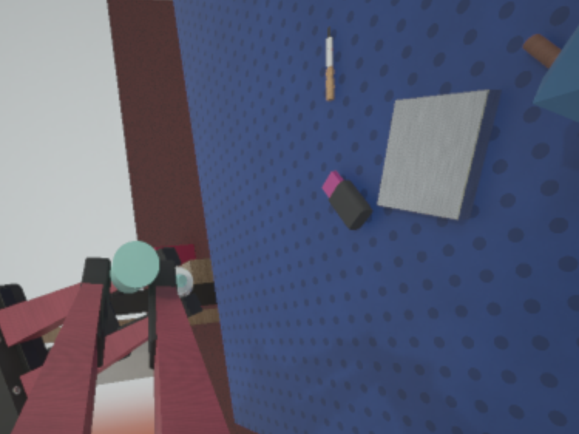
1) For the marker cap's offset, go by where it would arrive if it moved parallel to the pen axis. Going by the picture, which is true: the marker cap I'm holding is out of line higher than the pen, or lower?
higher

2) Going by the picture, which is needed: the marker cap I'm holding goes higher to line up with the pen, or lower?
lower

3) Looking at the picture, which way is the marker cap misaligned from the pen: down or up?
Up

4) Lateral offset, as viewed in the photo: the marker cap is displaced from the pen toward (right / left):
Left

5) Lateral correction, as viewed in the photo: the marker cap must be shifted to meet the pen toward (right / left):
Right

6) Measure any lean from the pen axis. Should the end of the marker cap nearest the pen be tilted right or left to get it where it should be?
right
